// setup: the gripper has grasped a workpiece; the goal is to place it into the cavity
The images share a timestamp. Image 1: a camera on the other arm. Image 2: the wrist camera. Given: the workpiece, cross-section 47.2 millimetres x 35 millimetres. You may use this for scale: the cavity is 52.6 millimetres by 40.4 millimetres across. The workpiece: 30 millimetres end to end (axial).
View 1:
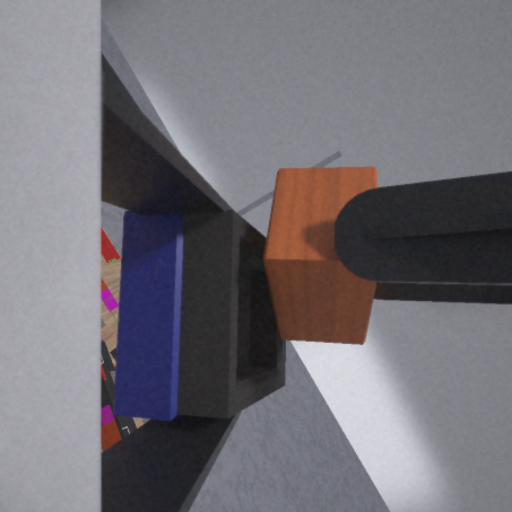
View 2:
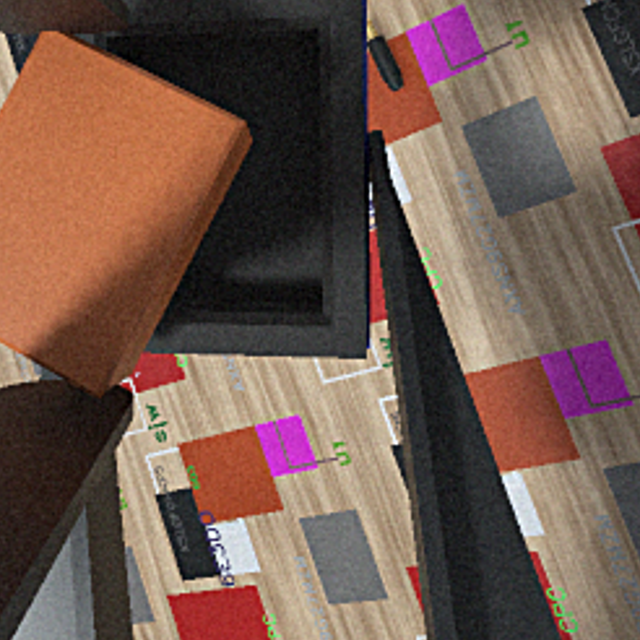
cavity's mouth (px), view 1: [264, 316]
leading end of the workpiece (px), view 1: [278, 260]
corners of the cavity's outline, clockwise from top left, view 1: [241, 243], [282, 269], [281, 368], [238, 384]
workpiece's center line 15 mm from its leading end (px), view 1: [324, 261]
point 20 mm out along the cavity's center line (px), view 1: [322, 316]
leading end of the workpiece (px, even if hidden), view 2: [108, 212]
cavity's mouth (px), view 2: [210, 172]
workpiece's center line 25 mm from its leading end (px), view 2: [78, 207]
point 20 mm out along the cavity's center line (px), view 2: [196, 176]
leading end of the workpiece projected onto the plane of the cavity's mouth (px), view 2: [116, 210]
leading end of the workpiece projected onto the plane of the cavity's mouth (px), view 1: [260, 261]
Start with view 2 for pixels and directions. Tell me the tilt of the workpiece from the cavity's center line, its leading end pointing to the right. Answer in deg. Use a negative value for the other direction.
-2
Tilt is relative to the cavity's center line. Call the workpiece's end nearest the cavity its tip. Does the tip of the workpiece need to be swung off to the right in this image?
Yes.
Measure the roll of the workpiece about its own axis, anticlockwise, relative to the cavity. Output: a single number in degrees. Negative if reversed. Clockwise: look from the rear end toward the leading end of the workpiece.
-28
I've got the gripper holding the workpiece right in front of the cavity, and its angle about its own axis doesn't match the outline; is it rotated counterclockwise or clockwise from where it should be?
It's rotated 28° clockwise from where it should be.
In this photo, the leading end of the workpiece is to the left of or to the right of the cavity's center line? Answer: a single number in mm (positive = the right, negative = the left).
-18
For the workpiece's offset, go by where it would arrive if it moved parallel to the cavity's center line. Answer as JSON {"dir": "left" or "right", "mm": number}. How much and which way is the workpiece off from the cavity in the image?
{"dir": "left", "mm": 18}
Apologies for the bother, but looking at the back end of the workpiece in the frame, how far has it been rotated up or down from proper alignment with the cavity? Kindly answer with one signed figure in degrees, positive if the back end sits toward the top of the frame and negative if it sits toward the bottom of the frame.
+6°
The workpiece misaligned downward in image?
Yes
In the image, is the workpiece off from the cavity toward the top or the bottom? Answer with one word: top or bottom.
bottom
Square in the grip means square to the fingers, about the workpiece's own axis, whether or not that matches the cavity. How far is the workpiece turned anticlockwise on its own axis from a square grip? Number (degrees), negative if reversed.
-28
